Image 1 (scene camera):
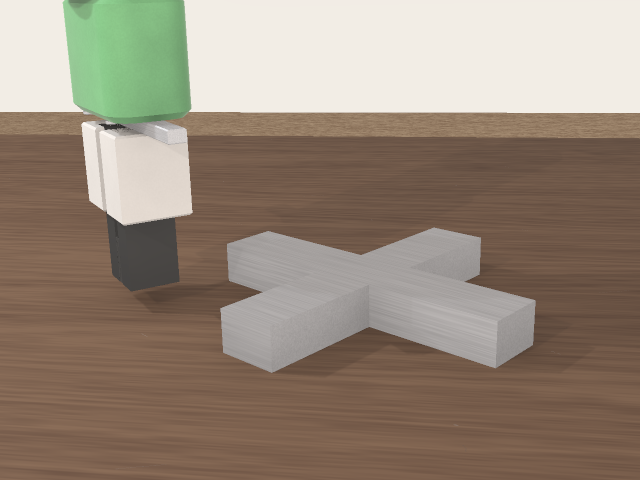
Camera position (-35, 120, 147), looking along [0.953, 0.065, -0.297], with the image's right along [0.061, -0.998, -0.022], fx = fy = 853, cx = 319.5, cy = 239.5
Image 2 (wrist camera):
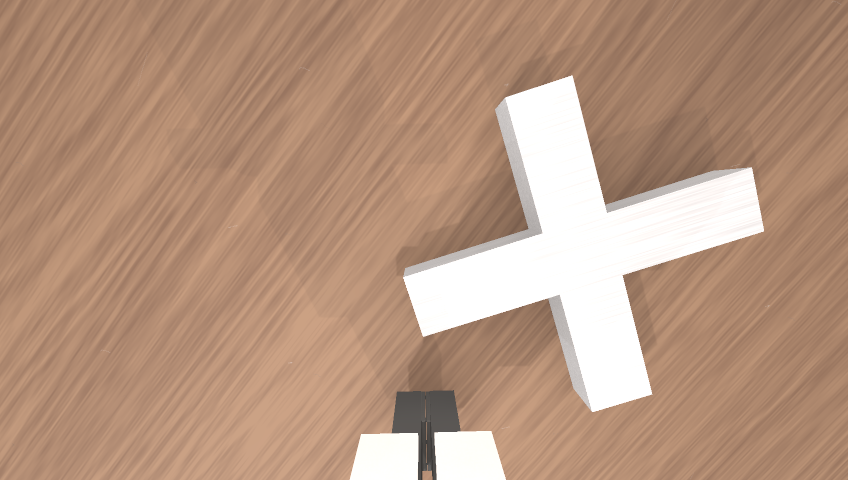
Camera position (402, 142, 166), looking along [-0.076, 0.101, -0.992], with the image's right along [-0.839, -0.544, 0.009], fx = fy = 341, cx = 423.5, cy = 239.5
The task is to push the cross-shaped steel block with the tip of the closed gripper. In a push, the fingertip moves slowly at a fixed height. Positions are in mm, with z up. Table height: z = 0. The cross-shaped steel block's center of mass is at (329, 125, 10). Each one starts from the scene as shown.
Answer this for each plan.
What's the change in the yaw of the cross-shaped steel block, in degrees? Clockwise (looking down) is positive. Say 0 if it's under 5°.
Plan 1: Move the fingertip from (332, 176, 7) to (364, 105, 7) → 39
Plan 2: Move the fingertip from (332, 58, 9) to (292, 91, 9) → 22
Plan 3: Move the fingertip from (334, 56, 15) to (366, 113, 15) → -29
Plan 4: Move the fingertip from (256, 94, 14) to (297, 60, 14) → -27
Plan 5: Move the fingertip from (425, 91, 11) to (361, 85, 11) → 25
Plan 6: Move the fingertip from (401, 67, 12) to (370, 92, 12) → 0
